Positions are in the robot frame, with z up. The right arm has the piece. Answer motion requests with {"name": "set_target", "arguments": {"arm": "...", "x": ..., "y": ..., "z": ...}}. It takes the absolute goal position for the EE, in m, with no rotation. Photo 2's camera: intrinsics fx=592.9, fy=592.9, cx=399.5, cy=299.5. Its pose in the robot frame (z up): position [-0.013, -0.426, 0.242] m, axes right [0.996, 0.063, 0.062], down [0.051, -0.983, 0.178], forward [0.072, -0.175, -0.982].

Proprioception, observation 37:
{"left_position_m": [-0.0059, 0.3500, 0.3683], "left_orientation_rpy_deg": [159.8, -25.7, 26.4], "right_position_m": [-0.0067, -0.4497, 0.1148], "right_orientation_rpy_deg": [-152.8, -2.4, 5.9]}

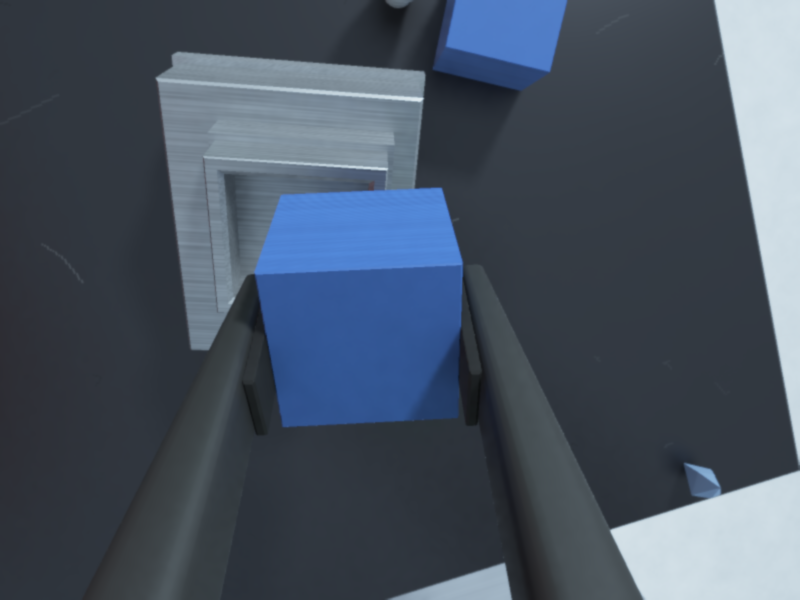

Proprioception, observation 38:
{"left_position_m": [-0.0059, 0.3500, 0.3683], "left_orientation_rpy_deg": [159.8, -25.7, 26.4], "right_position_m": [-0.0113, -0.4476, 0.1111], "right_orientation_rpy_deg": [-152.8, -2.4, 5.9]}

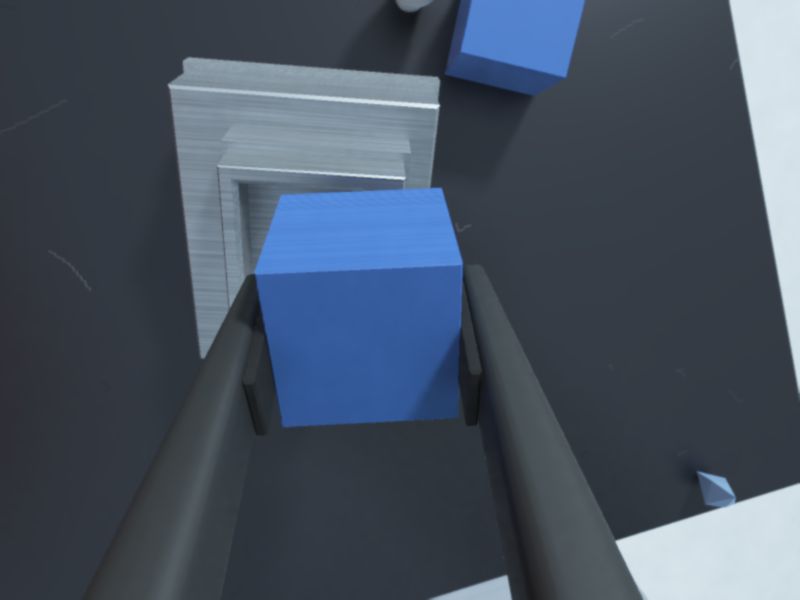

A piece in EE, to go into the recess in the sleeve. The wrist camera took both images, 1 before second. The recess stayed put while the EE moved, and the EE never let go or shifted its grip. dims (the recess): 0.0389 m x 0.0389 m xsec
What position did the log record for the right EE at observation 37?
[-0.0067, -0.4497, 0.1148]

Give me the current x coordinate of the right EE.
-0.0113
